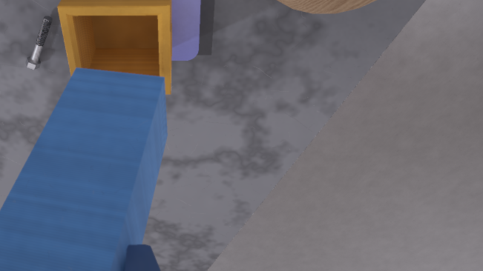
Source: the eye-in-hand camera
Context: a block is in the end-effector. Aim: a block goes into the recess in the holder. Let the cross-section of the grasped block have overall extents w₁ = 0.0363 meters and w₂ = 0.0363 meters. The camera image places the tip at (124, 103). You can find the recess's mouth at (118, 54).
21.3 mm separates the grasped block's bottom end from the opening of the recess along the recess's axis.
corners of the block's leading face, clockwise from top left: (76, 67), (164, 76), (167, 135), (91, 124)
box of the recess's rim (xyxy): [71, 17, 159, 86]
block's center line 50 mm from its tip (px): (84, 212)
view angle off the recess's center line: 34 degrees
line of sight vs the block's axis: 51 degrees
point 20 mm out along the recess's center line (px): (111, 80)
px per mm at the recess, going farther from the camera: 1.8
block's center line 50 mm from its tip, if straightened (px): (106, 203)
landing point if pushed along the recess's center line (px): (129, 73)
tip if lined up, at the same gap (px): (111, 82)
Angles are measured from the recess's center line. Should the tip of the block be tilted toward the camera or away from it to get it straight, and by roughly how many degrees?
Away from the camera, 9°
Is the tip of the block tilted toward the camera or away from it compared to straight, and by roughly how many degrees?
Toward the camera, 9°
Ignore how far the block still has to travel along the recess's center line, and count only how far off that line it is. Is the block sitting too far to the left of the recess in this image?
No
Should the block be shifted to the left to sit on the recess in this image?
Yes
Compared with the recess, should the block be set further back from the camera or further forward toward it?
Further forward
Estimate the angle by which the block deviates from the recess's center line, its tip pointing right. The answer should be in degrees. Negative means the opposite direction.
7
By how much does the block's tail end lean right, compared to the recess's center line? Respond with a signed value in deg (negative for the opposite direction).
-7
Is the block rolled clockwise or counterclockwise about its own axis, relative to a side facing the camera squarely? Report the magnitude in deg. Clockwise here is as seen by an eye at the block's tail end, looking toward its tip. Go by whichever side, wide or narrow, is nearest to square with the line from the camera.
counterclockwise, 19 degrees
